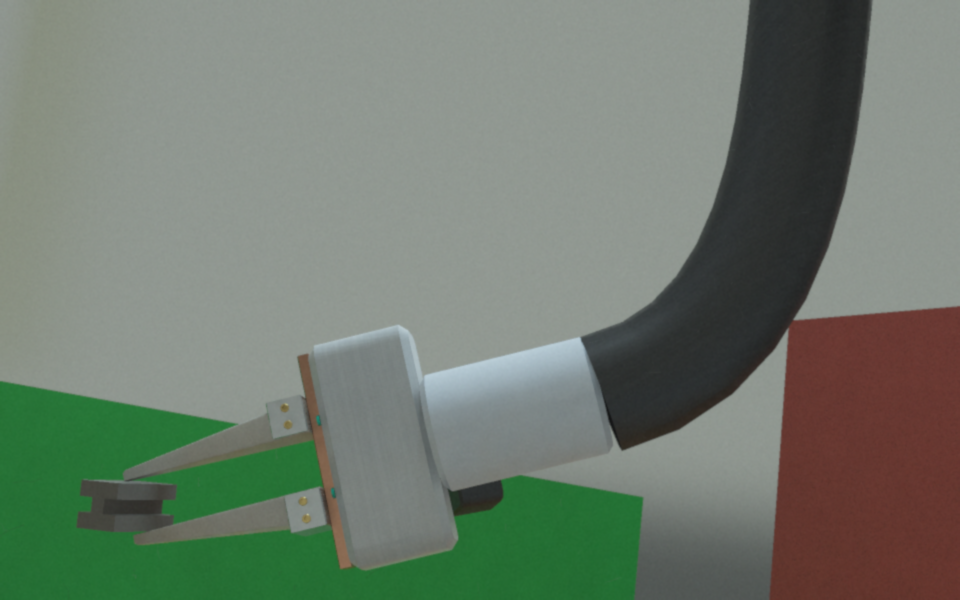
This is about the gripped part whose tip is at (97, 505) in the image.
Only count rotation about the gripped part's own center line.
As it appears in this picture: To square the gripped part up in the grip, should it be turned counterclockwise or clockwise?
Counterclockwise
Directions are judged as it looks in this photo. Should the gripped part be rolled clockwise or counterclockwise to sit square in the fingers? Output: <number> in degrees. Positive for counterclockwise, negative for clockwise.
19
